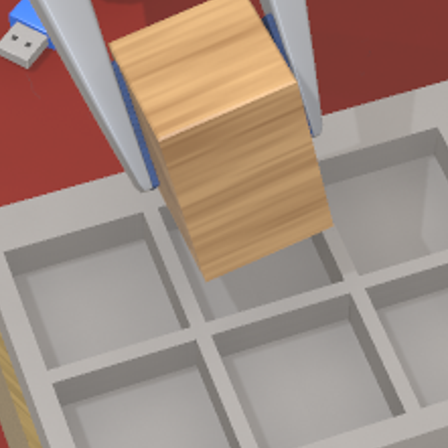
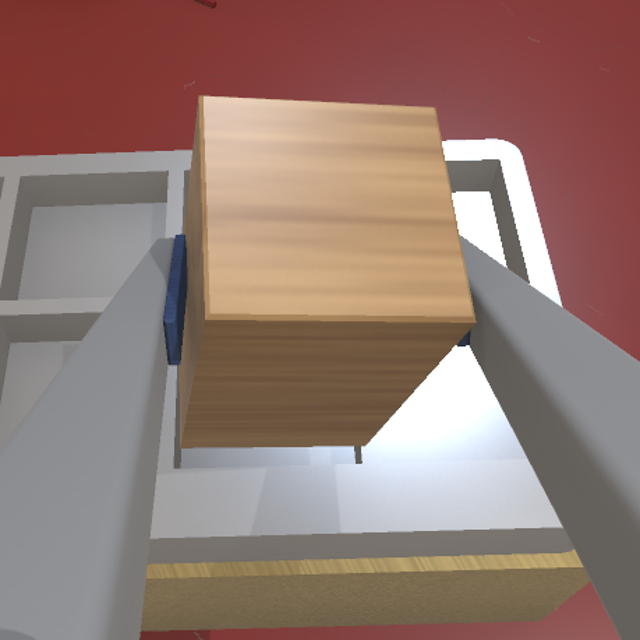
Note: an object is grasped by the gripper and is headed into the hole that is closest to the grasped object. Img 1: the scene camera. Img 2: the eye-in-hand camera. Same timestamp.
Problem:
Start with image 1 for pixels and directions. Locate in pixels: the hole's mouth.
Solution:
(250, 243)

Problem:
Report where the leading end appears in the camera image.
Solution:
(244, 207)

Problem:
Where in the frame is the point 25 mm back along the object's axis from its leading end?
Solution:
(226, 147)

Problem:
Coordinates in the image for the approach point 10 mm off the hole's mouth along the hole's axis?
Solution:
(250, 222)

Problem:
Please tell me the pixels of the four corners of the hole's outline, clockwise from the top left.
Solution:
(157, 207), (292, 168), (344, 280), (205, 322)

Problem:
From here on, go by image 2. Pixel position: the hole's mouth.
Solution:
(265, 381)

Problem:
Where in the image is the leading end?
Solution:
(268, 361)

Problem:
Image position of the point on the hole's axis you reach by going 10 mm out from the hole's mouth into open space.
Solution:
(264, 359)

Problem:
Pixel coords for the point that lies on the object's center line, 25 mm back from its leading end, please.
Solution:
(289, 307)

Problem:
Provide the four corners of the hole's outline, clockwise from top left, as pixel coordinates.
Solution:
(179, 309), (347, 304), (362, 463), (173, 469)

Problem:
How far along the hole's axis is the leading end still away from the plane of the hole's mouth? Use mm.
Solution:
14 mm

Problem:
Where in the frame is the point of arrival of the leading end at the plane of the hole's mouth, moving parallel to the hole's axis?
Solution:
(269, 391)

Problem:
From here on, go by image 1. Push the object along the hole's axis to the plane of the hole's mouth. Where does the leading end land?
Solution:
(244, 237)

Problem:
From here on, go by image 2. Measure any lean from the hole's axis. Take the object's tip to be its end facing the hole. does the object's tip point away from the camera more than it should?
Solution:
yes

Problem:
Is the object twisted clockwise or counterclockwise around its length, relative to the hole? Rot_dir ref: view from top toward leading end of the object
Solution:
Counterclockwise

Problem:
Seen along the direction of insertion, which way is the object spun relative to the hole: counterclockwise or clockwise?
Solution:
It's spun counterclockwise.

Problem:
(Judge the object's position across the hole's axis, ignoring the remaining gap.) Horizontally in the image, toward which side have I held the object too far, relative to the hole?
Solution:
The right.

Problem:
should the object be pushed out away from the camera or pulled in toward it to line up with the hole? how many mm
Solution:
pushed out away from the camera, 3 mm

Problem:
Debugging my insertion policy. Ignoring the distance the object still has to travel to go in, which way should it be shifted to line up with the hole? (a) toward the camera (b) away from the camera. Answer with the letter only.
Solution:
b

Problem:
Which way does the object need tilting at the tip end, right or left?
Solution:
Right

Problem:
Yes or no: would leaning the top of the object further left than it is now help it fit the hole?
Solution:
yes
